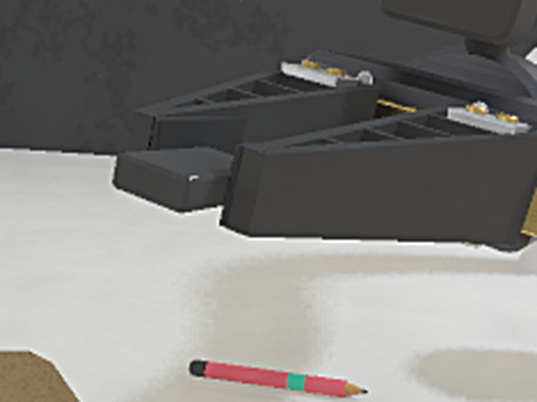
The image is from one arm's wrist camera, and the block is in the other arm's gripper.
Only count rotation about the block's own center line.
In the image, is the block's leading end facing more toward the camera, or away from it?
Toward

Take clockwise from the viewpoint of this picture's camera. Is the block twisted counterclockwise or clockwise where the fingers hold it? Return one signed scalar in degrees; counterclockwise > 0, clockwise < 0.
0
